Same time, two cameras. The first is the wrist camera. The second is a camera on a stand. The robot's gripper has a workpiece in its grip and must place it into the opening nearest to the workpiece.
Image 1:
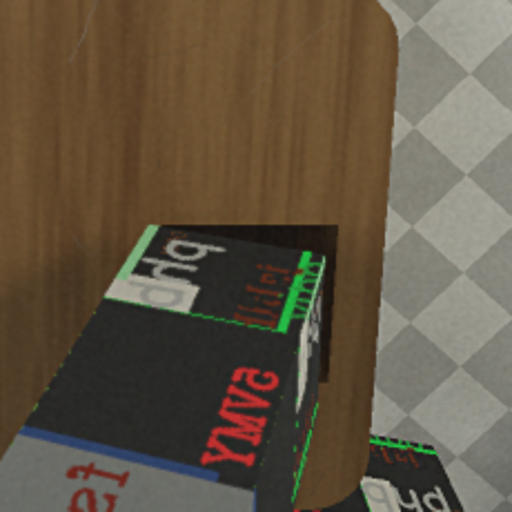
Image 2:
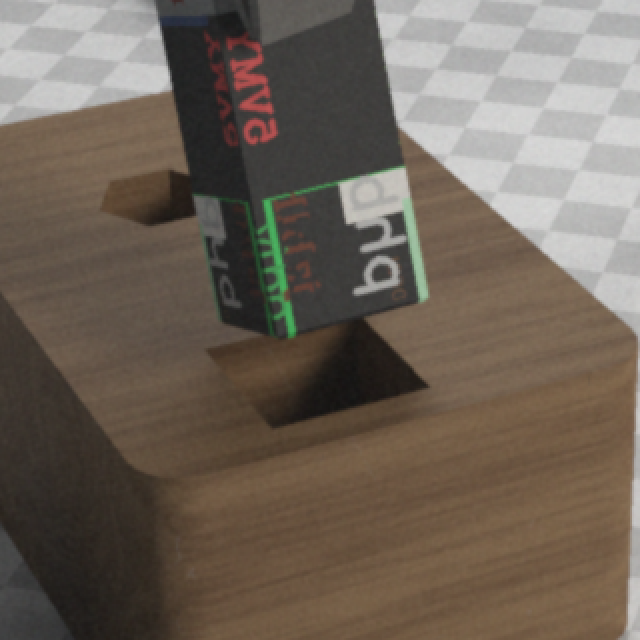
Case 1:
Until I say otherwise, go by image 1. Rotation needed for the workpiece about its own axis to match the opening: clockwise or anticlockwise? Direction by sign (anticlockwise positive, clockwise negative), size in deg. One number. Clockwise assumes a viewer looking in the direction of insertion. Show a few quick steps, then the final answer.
Across its tip, its midline runs from (154, 301) to (316, 332)
Matched to the opening, that would run from (154, 300) to (316, 333)
So it's rolled about 1° anticlockwise
=> -1

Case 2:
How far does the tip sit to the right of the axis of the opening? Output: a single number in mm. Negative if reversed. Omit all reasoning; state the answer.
-1.6

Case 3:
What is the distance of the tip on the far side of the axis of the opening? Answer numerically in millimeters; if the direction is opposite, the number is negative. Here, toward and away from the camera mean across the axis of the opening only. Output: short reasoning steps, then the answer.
Image 1: tip at (233, 316), opening at (246, 305)
Image 2: tip at (322, 313), opening at (316, 368)
Let g be the gap along the axis, d the offset away from image 1's camera, and s the offset to the right in image 1
s ≈ -1.6 mm
In image 1 it looks 0.7 mm out along the axis: 0.53 g + 0.85 d + 0.01 s = 0.7
In image 2 it looks 5.9 mm out along the axis: 0.86 g - 0.33 d - 0.39 s = 5.9
Solving: g = 5.2 mm, d = -2.4 mm
=> -2.4

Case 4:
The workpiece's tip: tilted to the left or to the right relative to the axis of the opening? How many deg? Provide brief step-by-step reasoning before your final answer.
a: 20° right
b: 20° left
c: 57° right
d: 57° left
Tip at (233, 316)
20 mm back along its center line: (181, 442)
If it were straight, that would be at (268, 450)
The difference has a component of 82.8 px to the left
At about 11.9 px/mm, that's 82.8 / 11.9 = 7.0 mm
Its rear end leans asin(7.0 / 20) = 20° that way, so its tip points to the right
=> a
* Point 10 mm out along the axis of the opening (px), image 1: (262, 361)
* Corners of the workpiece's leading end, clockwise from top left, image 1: (155, 227), (319, 256), (312, 406), (153, 372)
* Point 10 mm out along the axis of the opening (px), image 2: (313, 287)
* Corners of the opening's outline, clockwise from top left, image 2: (204, 349), (356, 311), (431, 387), (272, 429)
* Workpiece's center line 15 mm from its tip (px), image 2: (296, 177)
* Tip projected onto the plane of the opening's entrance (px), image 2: (323, 354)
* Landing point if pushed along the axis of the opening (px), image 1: (226, 288)

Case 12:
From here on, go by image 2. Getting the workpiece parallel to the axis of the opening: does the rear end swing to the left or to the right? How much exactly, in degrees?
9° right
